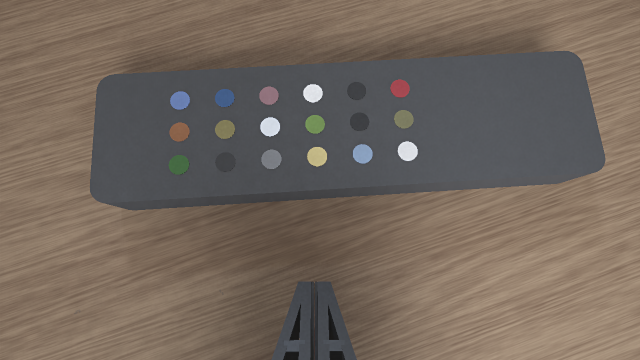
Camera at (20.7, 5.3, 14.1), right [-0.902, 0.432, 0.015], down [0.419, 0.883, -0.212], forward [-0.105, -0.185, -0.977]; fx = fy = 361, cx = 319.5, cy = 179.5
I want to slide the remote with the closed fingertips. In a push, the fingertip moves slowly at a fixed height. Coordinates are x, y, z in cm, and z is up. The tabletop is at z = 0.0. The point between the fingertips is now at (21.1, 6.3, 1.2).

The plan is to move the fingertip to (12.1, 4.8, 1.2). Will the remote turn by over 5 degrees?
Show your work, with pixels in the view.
The push goes from (314, 292) to (514, 146).
In the view, it goes mostly right.
The center of mass is at (346, 131).
The push's line passes below the center of mass.
Pushing right, below the center of mass, turns it counterclockwise.
Answer: Yes
